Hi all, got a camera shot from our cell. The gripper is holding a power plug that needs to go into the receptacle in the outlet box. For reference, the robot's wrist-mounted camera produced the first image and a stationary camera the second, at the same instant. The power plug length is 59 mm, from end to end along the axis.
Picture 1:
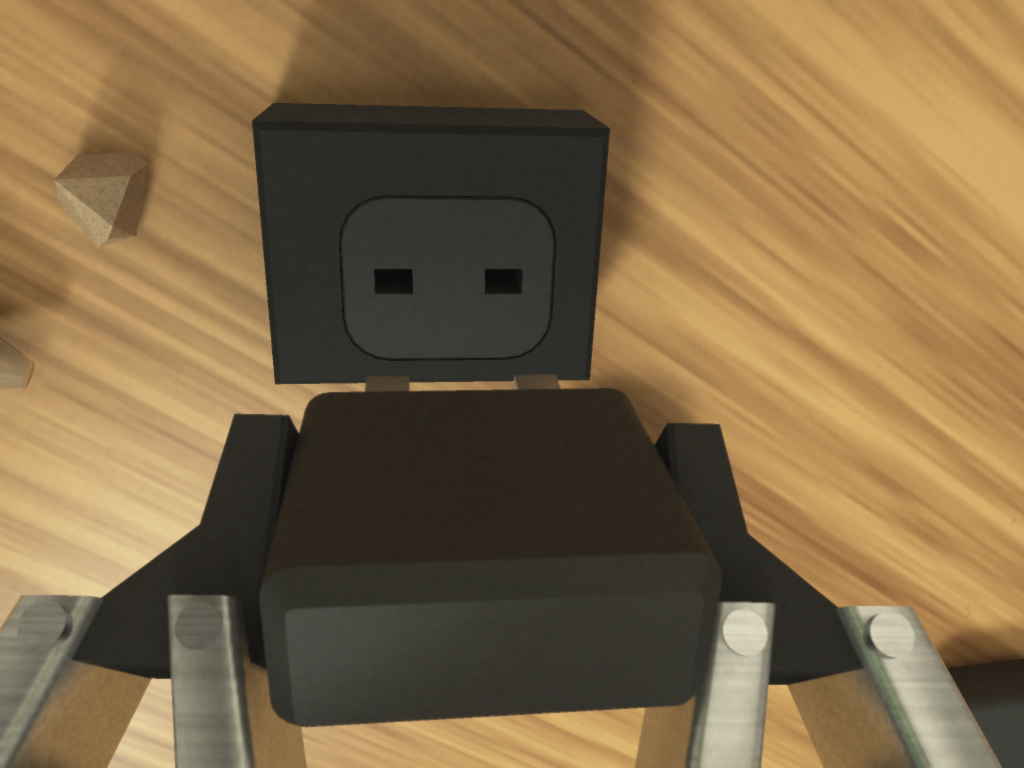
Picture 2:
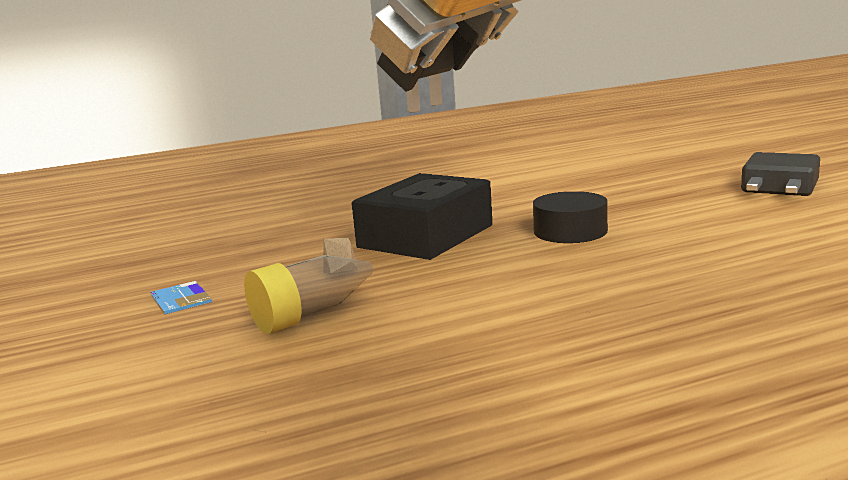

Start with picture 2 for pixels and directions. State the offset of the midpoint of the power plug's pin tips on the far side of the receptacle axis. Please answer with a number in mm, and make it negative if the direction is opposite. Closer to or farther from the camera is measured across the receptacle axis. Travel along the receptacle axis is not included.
-0.9

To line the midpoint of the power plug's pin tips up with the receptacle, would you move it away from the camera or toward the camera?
away

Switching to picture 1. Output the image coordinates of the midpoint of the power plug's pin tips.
(461, 386)

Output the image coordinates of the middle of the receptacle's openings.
(449, 281)

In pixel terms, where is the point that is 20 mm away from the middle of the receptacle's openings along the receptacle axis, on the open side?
(453, 315)

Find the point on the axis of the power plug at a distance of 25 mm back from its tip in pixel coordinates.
(472, 469)

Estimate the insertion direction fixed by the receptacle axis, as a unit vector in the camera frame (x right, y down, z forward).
[-0.11, -0.41, 0.90]

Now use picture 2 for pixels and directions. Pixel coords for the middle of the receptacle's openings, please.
(429, 188)

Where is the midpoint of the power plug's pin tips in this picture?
(425, 108)

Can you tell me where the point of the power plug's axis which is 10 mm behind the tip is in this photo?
(424, 90)

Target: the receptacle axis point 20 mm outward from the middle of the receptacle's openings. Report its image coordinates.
(427, 155)

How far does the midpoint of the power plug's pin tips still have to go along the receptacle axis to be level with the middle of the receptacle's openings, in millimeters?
47.3 mm

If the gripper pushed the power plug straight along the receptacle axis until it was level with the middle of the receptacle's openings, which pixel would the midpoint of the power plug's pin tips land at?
(431, 188)

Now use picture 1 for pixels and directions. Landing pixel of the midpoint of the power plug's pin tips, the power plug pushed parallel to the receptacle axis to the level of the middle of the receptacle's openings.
(448, 288)
